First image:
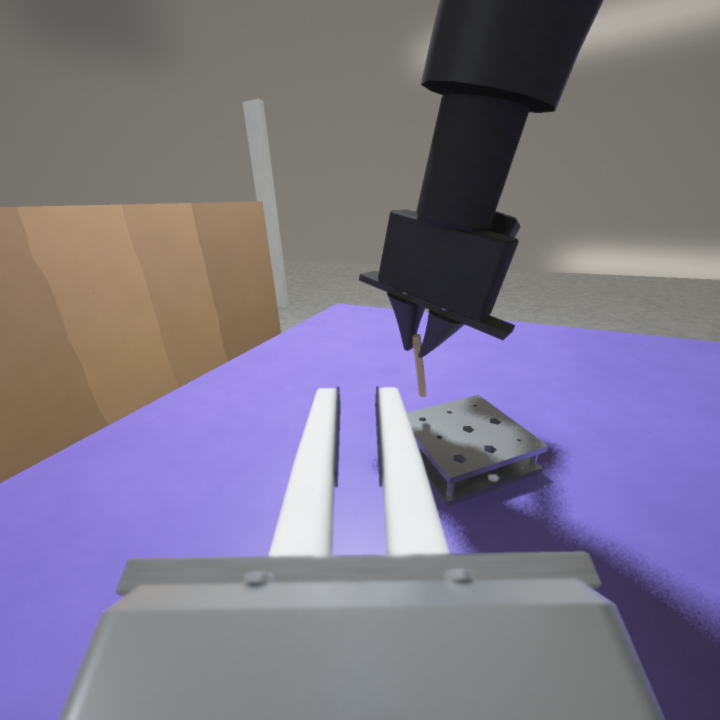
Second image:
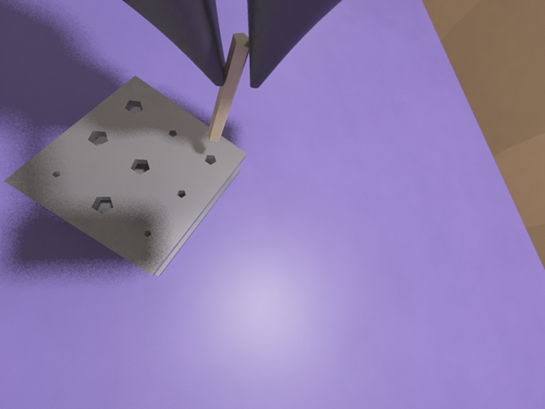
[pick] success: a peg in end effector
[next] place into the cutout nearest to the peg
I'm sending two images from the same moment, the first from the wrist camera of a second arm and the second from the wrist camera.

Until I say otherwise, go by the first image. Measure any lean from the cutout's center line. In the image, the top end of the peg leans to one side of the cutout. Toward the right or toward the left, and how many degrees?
Toward the left, 8°
